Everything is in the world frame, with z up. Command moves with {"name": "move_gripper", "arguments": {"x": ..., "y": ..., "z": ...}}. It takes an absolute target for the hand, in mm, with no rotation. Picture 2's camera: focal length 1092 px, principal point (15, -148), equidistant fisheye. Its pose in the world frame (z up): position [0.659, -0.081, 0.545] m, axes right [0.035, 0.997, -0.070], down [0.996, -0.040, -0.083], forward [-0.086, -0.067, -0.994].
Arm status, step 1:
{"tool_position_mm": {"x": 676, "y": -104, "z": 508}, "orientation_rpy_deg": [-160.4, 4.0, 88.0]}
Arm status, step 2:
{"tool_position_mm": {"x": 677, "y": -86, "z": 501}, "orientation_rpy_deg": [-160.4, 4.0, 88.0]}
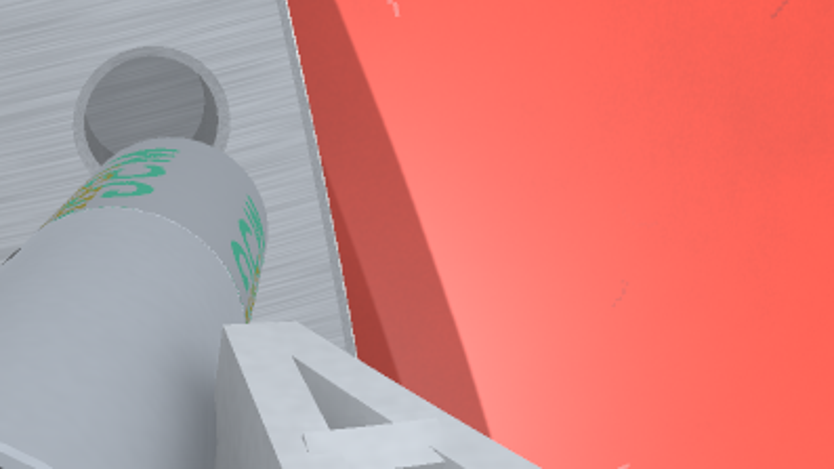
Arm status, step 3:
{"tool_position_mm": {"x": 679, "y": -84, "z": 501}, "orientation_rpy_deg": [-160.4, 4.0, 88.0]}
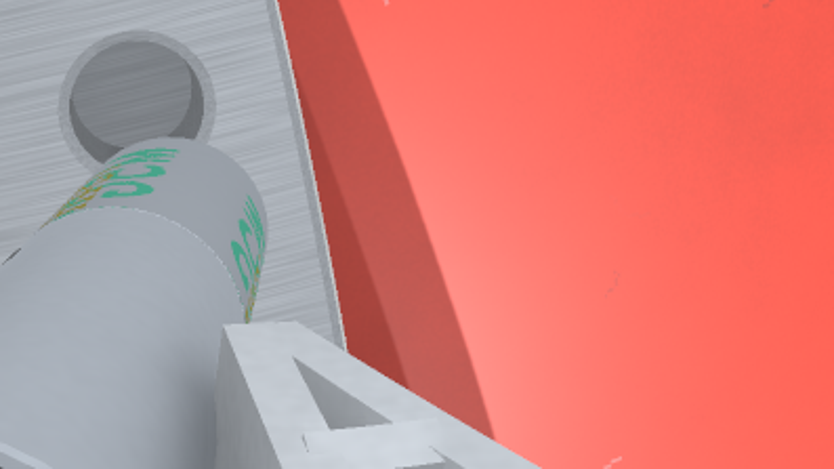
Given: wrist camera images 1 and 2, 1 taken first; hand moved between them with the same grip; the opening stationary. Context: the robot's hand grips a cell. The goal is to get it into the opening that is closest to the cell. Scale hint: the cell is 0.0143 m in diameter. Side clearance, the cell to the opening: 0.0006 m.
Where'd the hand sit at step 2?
{"x": 677, "y": -86, "z": 501}

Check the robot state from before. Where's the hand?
{"x": 679, "y": -84, "z": 501}

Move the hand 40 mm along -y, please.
{"name": "move_gripper", "arguments": {"x": 679, "y": -124, "z": 501}}
